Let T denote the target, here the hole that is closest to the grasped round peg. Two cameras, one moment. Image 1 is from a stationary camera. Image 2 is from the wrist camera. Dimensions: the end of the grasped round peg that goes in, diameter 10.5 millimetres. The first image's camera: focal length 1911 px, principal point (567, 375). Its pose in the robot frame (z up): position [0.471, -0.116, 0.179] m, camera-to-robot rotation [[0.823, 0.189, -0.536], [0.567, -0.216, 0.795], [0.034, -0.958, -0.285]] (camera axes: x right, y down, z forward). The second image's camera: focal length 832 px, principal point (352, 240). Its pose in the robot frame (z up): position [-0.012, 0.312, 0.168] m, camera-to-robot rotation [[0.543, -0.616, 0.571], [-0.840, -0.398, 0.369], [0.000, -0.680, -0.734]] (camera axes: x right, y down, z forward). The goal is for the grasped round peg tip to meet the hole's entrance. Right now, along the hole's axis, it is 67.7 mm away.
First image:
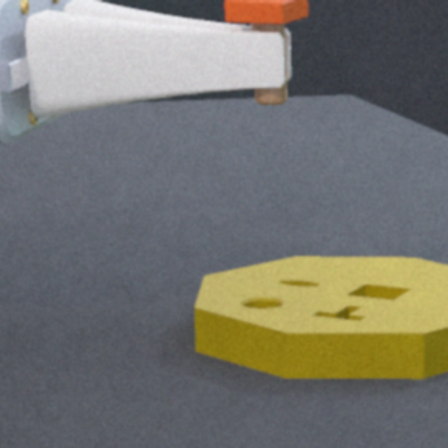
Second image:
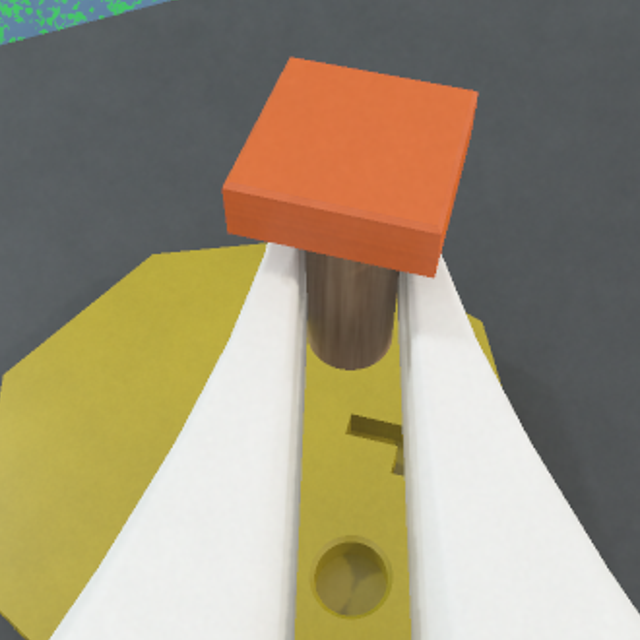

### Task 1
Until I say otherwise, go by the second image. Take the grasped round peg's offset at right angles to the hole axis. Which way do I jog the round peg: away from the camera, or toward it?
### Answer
toward
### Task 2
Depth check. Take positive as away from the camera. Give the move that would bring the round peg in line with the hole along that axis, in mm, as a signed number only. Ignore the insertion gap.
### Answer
-4
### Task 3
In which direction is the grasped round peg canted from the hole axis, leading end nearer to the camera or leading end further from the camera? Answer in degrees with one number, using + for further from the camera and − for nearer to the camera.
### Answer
1.8
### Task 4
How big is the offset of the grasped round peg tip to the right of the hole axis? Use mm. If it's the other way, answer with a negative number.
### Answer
0
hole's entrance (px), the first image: (262, 302)
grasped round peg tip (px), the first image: (271, 103)
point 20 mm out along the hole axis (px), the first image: (261, 245)
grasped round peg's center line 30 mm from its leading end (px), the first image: (267, 10)
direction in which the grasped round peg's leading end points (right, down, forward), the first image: [0.00, 0.95, 0.31]
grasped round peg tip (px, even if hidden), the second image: (349, 338)
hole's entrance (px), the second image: (351, 575)
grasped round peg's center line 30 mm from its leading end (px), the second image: (356, 164)
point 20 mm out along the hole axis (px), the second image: (350, 529)
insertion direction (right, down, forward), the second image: [0.00, 0.68, 0.73]
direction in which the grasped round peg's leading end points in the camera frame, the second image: [-0.03, 0.66, 0.75]
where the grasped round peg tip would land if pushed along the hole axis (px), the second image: (350, 556)
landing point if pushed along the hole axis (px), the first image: (273, 303)
